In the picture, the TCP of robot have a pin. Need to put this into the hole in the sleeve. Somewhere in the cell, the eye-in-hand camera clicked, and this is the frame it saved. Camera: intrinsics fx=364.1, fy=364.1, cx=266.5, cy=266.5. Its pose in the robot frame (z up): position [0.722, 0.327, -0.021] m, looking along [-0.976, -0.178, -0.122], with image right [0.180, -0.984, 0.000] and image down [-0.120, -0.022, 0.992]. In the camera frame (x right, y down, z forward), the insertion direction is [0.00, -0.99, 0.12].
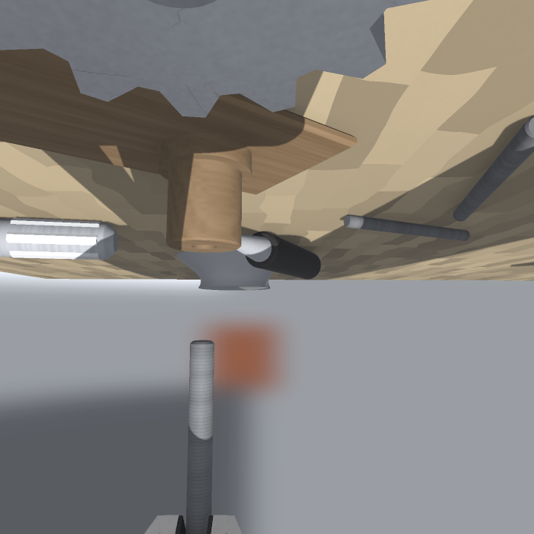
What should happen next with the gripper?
It's lined up and straight, so slide it straight in.
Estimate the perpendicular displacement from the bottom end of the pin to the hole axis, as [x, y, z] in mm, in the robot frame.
[0.0, 0.0, 0.0]
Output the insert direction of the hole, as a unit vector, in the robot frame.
[0.00, 0.00, -1.00]
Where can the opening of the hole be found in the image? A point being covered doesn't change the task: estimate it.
(204, 246)
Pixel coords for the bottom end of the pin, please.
(202, 341)
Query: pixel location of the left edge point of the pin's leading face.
(192, 341)
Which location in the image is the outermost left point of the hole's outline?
(191, 246)
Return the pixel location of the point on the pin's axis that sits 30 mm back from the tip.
(199, 505)
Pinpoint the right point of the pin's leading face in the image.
(212, 340)
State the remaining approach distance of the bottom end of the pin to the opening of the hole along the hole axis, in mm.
18.6 mm
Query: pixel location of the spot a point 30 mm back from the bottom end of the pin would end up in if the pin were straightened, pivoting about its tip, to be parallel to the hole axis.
(198, 506)
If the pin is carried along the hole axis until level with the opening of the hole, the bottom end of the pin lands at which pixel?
(204, 246)
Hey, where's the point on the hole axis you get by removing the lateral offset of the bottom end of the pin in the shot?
(202, 341)
